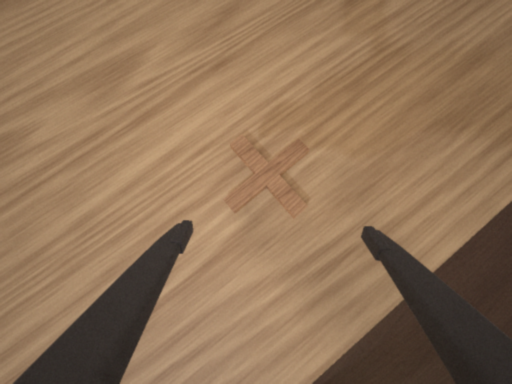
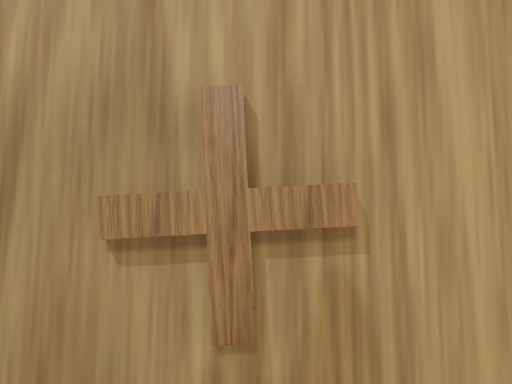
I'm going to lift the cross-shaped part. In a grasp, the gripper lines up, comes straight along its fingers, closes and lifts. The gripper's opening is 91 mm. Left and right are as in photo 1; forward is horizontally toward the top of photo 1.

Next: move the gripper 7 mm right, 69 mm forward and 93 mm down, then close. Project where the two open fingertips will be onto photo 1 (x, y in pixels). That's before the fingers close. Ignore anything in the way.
[230, 165] and [318, 168]

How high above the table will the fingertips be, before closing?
9 mm

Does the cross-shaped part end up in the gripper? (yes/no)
no
